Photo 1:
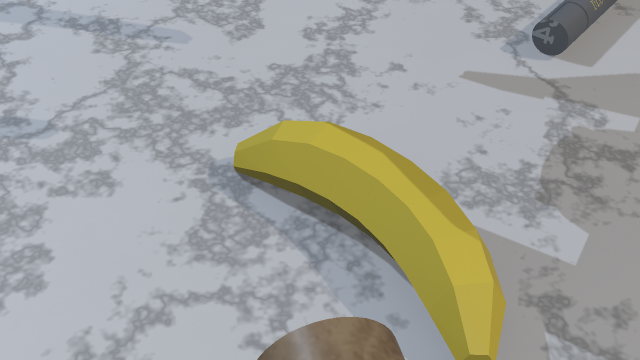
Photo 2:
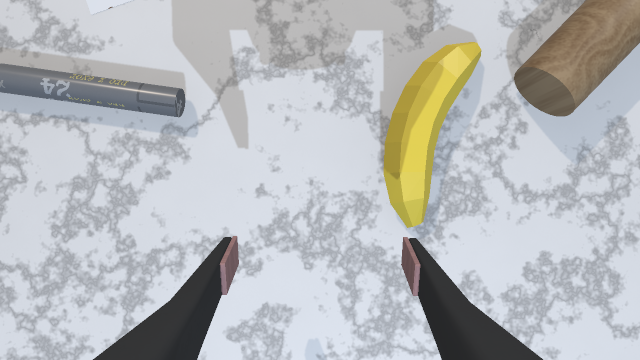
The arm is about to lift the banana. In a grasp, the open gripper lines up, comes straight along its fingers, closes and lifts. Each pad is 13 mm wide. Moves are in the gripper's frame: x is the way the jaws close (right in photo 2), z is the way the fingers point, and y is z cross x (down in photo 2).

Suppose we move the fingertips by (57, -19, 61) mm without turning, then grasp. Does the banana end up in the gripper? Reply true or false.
true

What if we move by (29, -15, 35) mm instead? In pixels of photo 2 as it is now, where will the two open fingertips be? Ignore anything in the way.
(310, 189) and (450, 190)

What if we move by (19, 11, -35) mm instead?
(274, 323) and (472, 324)
